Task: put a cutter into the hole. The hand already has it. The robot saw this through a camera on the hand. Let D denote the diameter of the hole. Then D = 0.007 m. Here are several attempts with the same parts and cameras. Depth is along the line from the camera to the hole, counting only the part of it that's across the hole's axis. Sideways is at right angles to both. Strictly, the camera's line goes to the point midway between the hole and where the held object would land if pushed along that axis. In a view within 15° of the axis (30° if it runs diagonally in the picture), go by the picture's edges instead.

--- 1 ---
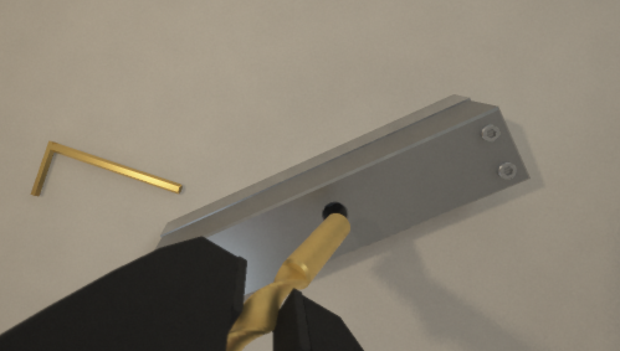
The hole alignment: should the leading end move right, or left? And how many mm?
Right, 0.3 mm
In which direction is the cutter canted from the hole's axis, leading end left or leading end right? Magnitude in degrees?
Right, 25.3 degrees
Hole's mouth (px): (335, 214)
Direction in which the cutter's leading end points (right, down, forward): [0.53, -0.12, 0.84]

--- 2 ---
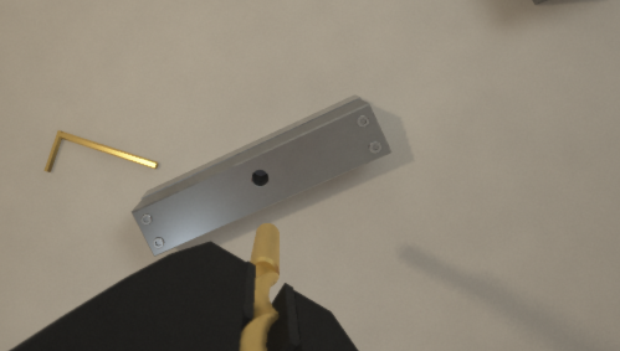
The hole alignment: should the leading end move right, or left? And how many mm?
Left, 3.0 mm
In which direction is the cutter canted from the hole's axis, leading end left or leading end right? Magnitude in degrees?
Right, 2.1 degrees
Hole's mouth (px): (260, 178)
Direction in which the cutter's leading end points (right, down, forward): [0.12, 0.02, 0.99]

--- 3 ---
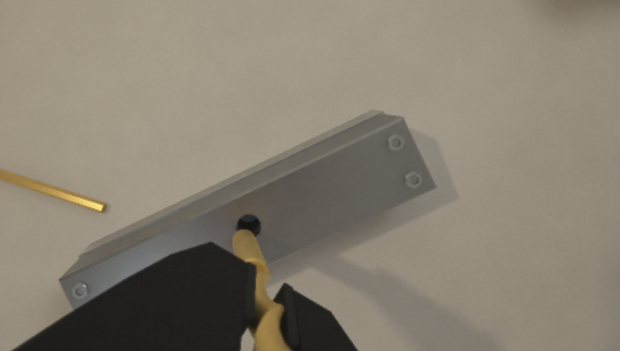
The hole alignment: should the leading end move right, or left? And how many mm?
Right, 1.5 mm
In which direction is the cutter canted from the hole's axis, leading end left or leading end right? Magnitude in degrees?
Left, 4.1 degrees
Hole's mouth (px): (248, 227)
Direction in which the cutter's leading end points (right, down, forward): [-0.04, 0.08, 1.00]
